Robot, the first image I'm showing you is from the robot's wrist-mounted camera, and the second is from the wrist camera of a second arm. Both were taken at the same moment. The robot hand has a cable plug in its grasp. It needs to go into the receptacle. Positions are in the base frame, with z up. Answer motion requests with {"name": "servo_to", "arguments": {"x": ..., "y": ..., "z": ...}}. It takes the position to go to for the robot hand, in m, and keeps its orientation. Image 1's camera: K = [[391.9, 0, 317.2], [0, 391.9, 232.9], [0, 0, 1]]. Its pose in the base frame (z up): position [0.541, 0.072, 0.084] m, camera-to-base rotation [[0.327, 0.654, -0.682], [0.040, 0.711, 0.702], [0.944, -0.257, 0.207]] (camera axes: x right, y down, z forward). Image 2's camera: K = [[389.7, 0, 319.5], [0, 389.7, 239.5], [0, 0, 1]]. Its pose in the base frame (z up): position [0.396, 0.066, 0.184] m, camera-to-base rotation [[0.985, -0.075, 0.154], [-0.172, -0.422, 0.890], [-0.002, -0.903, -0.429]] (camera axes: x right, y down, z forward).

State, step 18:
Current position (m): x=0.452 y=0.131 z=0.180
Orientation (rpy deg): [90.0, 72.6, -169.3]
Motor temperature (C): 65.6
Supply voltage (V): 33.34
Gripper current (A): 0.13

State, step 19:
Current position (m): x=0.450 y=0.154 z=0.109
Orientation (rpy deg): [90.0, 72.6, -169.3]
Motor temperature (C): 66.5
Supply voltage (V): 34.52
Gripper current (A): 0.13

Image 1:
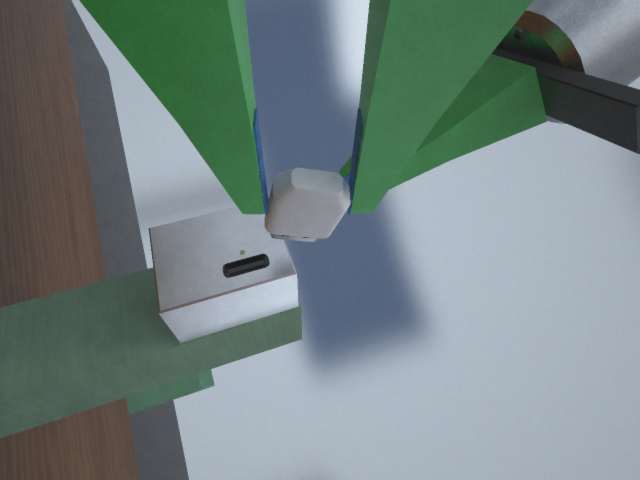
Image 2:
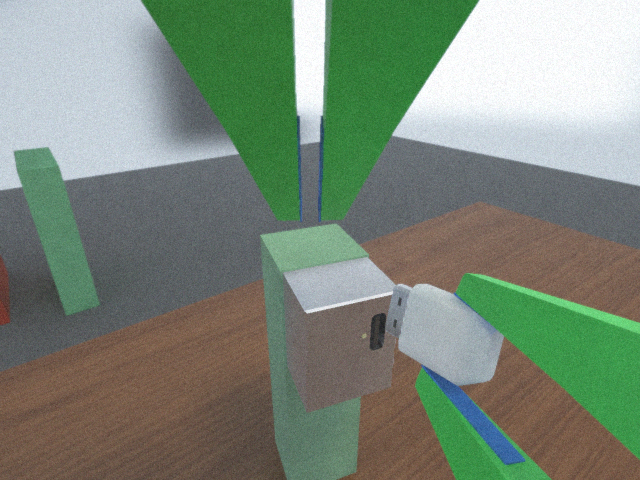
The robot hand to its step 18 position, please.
{"name": "servo_to", "arguments": {"x": 0.452, "y": 0.131, "z": 0.180}}
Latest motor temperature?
66.5 C
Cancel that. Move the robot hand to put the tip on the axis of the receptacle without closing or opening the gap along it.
{"name": "servo_to", "arguments": {"x": 0.451, "y": 0.154, "z": 0.090}}
